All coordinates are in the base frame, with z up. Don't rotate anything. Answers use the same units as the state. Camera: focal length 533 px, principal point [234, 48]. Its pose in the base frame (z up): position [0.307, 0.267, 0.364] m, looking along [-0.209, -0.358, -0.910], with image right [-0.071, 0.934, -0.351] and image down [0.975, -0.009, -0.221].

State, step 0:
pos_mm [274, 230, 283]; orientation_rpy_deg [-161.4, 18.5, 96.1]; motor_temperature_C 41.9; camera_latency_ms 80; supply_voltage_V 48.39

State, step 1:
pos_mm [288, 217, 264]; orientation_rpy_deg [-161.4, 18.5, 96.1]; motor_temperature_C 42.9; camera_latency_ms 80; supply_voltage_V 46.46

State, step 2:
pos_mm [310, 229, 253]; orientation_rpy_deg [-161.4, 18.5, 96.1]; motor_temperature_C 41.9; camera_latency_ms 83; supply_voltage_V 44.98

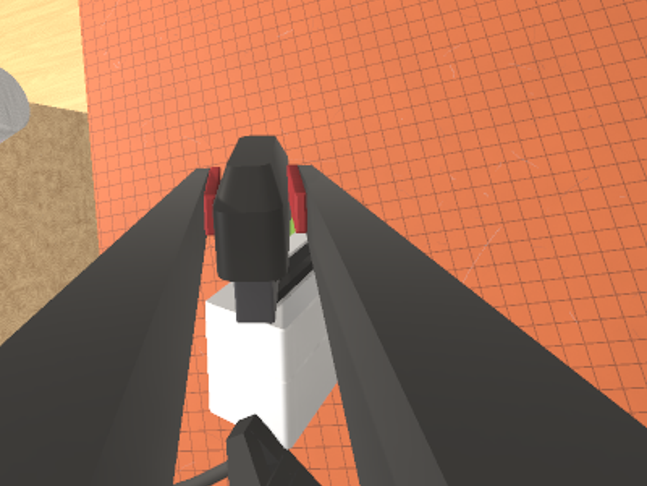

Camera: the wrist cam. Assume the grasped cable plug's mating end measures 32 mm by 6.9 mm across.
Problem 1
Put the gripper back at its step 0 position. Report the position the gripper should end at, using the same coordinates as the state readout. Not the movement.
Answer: [274, 230, 283]

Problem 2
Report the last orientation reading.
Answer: [-161.4, 18.5, 96.1]

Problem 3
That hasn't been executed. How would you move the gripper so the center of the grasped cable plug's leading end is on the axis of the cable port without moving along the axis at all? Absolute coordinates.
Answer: [306, 233, 240]
